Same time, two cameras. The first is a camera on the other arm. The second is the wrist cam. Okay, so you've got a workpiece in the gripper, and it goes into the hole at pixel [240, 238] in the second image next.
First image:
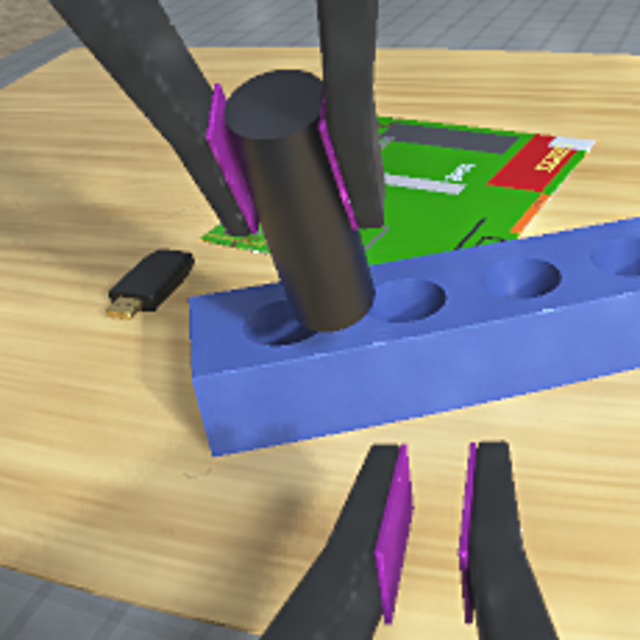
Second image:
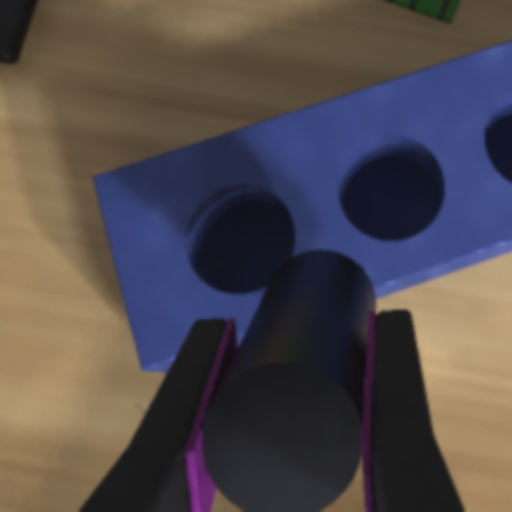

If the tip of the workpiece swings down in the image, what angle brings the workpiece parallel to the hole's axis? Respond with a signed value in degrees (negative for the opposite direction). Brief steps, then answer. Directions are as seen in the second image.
Tip at (320, 305)
30 mm back along its center line: (300, 376)
If it were straight, that would be at (304, 286)
The difference has a component of 89.5 px down in the image
At about 8.46 px/mm, that's 89.5 / 8.46 = 10.6 mm
Its rear end leans asin(10.6 / 30) = 21° that way, so its tip points up in the image
So: 21
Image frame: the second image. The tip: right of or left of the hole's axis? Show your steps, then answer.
Tip at (320, 305), hole at (240, 238)
Gap along the axis ≈ 13.2 mm
Pushed straight in, it lands at (326, 311)
Its miss has a component of 88.7 px right
Scale that way ≈ 6.17 px/mm
Offset = 88.7 / 6.17 = 14.4 mm
So: Right
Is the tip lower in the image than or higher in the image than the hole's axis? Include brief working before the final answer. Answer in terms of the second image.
Tip at (320, 305), hole at (240, 238)
Gap along the axis ≈ 13.2 mm
Pushed straight in, it lands at (326, 311)
Its miss has a component of 72.7 px down in the image
Scale that way ≈ 6.26 px/mm
Offset = 72.7 / 6.26 = 11.6 mm
So: Lower
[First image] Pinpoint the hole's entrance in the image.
(284, 321)
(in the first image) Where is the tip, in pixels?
(332, 296)
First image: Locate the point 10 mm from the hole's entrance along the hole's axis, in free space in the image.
(277, 280)
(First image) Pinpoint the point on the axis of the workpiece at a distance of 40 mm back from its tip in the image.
(286, 144)
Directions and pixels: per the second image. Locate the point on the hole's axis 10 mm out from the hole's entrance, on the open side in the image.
(231, 229)
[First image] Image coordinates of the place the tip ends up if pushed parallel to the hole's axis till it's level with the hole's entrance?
(340, 353)
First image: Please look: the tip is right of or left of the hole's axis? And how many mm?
Right, 10.4 mm
